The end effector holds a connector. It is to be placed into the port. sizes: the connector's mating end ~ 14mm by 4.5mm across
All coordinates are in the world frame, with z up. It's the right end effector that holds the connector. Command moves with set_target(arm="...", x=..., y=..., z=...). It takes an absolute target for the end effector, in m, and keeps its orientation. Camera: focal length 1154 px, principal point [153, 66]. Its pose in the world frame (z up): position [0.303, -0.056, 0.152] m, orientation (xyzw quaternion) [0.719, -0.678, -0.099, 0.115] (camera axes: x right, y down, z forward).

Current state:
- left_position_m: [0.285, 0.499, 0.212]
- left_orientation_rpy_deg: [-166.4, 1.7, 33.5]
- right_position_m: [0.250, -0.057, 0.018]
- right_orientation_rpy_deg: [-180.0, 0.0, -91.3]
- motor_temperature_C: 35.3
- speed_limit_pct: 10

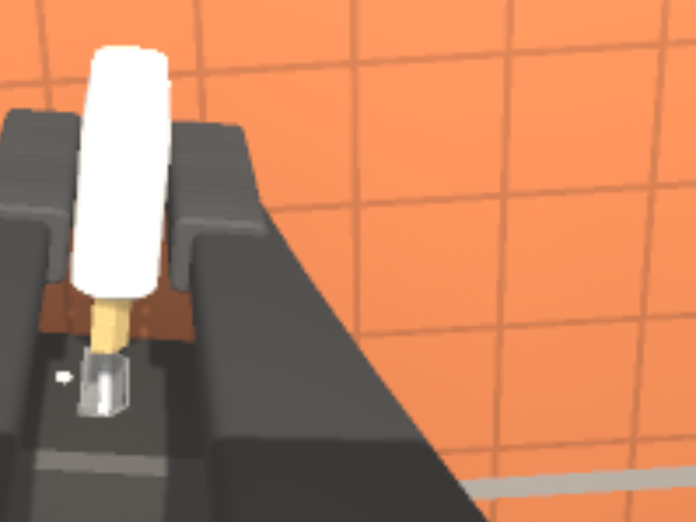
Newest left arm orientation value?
[-166.4, 1.7, 33.5]

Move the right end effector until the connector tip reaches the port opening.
set_target(arm="right", x=0.242, y=-0.057, z=0.018)
